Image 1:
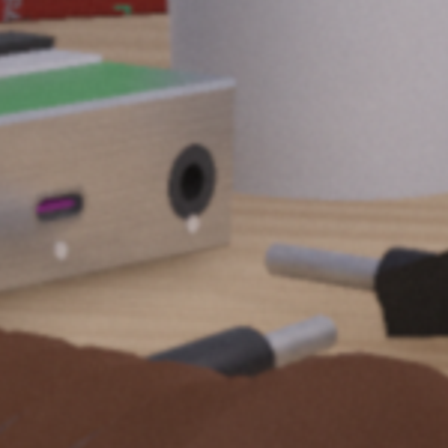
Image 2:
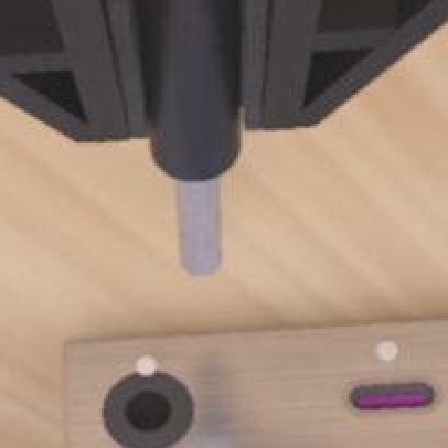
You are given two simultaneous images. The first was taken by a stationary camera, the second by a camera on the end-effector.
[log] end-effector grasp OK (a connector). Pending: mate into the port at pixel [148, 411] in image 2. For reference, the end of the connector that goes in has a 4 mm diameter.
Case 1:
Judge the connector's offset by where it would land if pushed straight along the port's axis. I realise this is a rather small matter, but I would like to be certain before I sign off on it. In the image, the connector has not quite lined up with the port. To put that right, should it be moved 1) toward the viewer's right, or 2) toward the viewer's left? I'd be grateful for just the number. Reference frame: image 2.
2

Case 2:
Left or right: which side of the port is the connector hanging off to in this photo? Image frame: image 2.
right

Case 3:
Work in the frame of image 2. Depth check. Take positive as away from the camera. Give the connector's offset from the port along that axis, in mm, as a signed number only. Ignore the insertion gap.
+6.0
